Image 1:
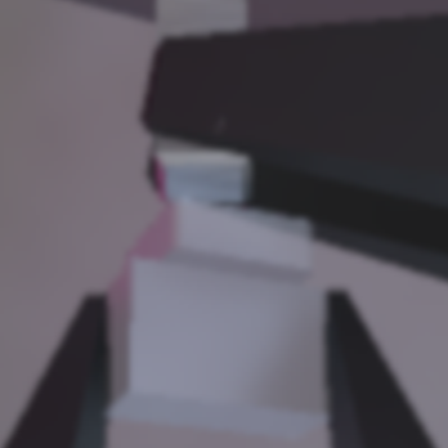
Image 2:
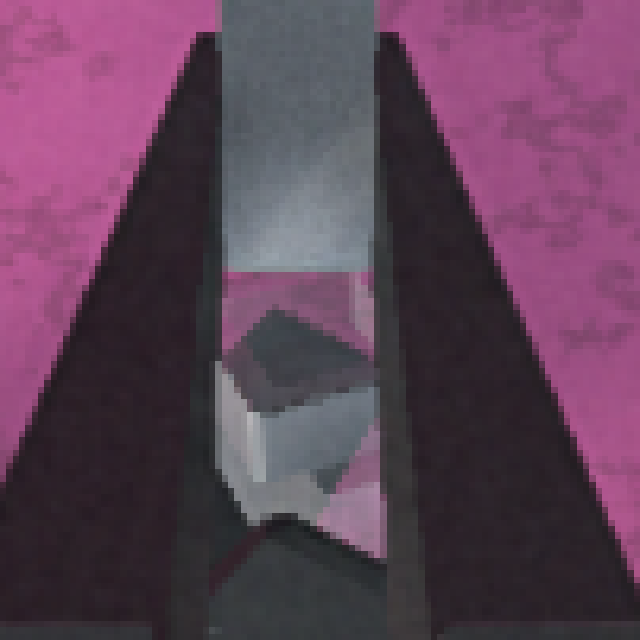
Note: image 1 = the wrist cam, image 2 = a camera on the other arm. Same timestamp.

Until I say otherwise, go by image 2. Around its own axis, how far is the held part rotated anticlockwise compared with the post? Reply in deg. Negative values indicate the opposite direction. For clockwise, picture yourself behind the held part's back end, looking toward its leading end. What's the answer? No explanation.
-23.3

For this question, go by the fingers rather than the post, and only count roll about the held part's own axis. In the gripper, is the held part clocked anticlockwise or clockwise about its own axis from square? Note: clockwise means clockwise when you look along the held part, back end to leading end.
clockwise

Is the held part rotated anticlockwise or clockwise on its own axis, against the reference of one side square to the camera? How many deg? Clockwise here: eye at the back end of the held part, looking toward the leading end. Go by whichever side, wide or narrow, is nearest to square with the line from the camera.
clockwise, 23.3 degrees

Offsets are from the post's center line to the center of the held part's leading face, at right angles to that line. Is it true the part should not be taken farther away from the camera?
No

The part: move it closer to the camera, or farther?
Farther
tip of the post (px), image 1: (204, 184)
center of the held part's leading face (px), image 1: (216, 240)
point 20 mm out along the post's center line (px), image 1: (206, 291)
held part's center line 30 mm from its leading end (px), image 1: (218, 415)
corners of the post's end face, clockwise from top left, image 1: (164, 165), (243, 163), (242, 202), (167, 203)
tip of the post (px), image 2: (297, 240)
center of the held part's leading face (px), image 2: (316, 324)
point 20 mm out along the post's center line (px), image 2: (297, 391)
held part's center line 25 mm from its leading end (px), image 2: (319, 505)
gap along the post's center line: 9.7 mm
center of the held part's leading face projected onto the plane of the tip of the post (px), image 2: (316, 249)
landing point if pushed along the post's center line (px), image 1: (214, 189)
